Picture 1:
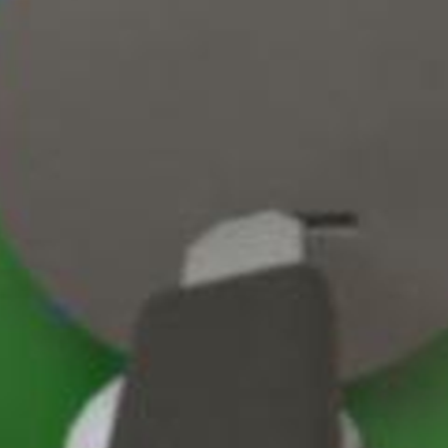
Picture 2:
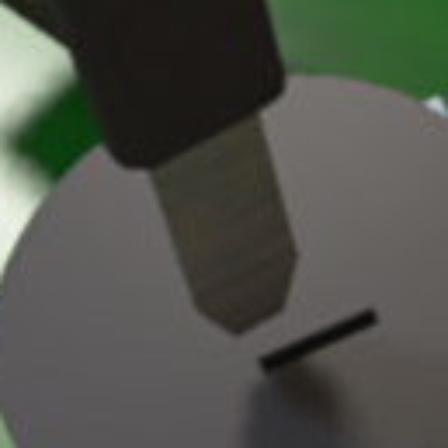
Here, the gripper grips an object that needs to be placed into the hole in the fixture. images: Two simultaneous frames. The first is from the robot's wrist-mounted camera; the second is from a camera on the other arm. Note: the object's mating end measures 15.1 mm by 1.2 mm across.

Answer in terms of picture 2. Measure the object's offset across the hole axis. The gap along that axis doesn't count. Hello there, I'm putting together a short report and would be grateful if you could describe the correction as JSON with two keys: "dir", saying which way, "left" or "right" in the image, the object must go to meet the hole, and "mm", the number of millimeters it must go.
{"dir": "right", "mm": 6}
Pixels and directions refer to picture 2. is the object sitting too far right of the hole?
no
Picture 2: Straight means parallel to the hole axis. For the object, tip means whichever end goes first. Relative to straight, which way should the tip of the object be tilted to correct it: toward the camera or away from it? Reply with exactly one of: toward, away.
away
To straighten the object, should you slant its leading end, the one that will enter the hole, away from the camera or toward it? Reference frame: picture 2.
away
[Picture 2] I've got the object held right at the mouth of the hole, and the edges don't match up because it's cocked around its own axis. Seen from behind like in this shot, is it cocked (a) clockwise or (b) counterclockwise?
b
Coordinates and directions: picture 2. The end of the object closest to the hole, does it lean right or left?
It leans left.
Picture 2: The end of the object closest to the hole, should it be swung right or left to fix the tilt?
It should be swung right.
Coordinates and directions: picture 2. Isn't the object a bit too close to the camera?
No
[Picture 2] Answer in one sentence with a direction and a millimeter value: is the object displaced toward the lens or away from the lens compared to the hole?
It is displaced 3 mm away from the lens.
